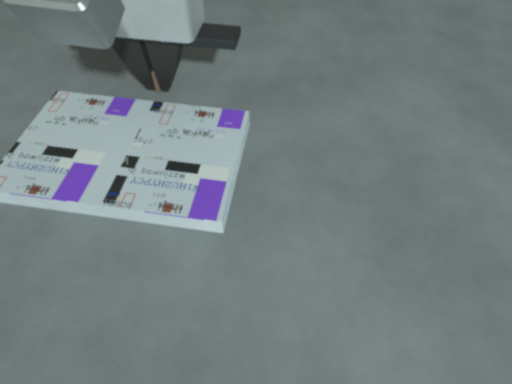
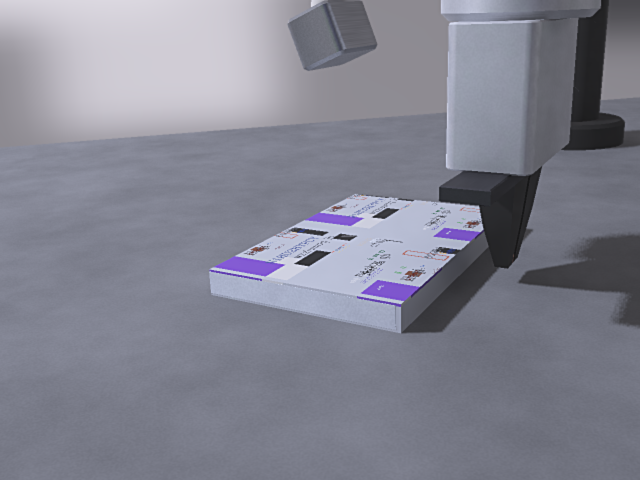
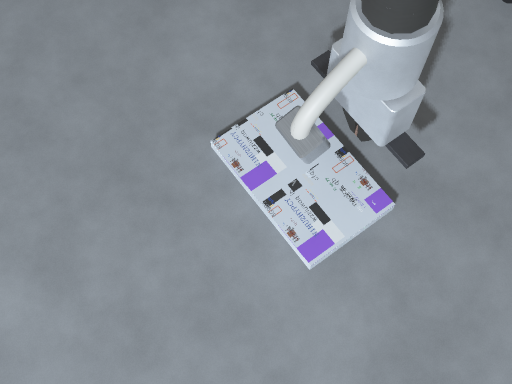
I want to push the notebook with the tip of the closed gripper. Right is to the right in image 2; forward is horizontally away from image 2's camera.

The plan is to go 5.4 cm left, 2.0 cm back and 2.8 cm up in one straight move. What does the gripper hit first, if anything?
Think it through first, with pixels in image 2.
Path of the gripper's tip: (506, 263) to (388, 220)
Height above the table: 0.7 cm to 3.5 cm
Nothing is in the way.
Answer: Nothing
